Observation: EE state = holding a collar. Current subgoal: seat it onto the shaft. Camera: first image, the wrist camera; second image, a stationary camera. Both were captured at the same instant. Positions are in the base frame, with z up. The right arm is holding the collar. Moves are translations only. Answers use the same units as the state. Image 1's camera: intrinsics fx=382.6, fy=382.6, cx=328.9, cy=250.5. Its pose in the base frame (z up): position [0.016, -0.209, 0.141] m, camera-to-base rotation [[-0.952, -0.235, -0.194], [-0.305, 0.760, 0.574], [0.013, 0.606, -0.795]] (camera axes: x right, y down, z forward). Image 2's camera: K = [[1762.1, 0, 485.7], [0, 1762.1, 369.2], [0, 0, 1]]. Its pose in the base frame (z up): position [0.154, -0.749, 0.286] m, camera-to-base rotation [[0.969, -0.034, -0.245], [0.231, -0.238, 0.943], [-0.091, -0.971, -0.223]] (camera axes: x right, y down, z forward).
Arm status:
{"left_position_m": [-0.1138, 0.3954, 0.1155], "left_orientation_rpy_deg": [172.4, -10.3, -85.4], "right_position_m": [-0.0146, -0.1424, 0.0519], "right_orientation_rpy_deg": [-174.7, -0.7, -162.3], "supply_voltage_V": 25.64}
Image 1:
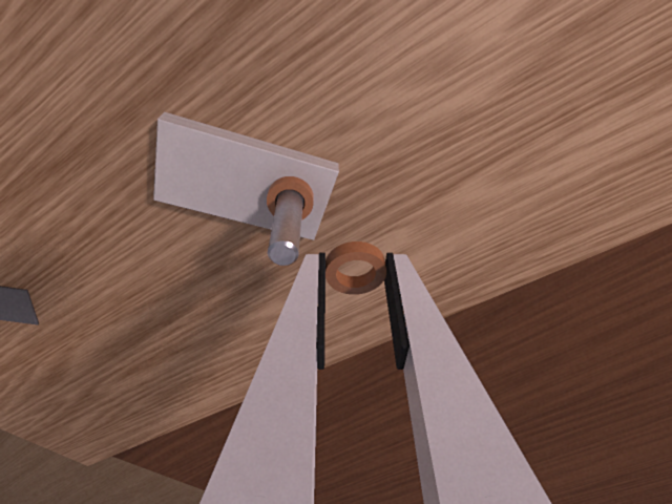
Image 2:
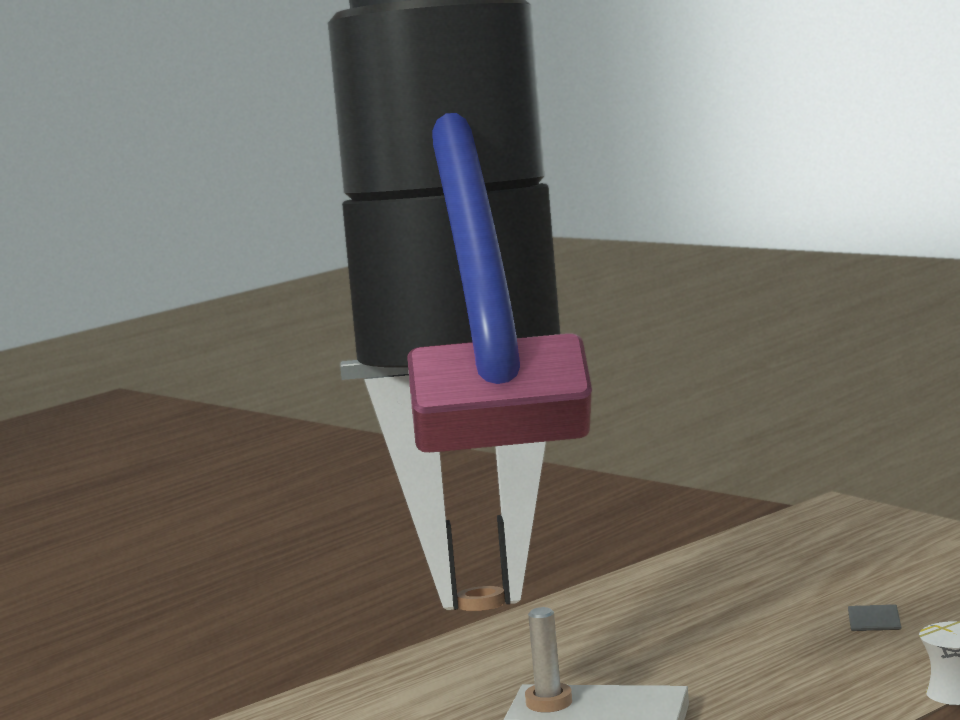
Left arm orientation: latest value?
[172.4, -10.3, -85.4]
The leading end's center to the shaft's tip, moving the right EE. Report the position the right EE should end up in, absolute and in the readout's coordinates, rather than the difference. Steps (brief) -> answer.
Now at [-0.0146, -0.1424, 0.0519]
Move by [0.0208, 0.0081, -0.0057]
x: -0.0146 + 0.0208 = 0.0062
y: -0.1424 + 0.0081 = -0.1343
z: 0.0519 - 0.0057 = 0.0462
Answer: [0.0062, -0.1343, 0.0462]
